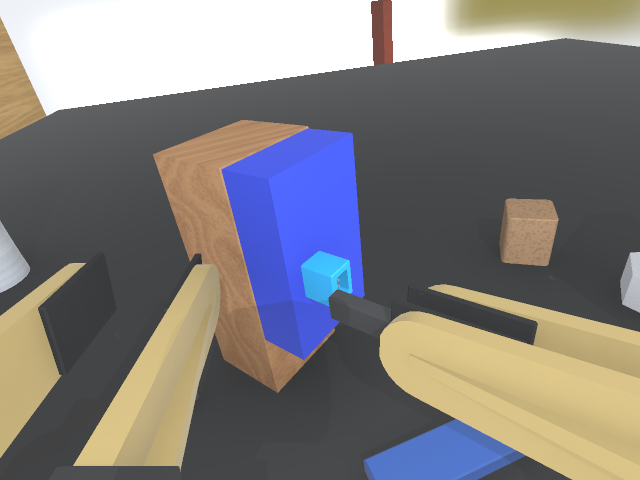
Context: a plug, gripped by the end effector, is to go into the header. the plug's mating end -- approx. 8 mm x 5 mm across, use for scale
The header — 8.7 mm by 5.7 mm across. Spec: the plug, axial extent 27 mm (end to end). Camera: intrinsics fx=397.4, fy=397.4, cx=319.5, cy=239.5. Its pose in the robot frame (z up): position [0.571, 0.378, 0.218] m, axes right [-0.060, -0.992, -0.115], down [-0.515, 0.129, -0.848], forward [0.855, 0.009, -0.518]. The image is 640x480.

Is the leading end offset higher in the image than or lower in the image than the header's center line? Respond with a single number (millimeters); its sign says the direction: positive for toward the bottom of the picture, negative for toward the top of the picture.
6

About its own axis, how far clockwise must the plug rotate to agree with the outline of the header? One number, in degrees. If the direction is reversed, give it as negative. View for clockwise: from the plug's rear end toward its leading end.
1

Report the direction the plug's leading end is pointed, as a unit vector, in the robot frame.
[0.65, 0.76, 0.00]

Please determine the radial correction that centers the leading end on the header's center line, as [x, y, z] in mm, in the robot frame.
[5.7, -4.9, 1.1]

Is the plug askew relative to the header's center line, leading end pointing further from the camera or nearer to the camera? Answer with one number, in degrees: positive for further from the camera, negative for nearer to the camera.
0
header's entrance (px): [343, 284]
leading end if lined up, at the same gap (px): [347, 286]
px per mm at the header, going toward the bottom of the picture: 3.3

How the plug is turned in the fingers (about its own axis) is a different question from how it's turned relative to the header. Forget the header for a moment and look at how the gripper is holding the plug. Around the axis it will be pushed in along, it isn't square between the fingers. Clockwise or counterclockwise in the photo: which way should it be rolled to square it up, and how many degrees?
clockwise, 10 degrees

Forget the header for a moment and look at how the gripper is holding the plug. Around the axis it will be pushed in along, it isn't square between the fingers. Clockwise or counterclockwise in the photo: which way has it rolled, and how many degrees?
counterclockwise, 10 degrees

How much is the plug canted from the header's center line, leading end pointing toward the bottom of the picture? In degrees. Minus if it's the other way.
0
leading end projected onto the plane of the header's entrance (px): [329, 301]

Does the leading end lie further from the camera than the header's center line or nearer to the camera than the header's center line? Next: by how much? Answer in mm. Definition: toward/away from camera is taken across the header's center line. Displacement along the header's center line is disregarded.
nearer, 4 mm
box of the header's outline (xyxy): [336, 268, 349, 301]

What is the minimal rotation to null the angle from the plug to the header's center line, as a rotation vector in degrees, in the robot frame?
[0, 0, 0]
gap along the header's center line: 2 mm
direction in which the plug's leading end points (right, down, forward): [-0.79, -0.24, 0.56]
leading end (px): [333, 303]
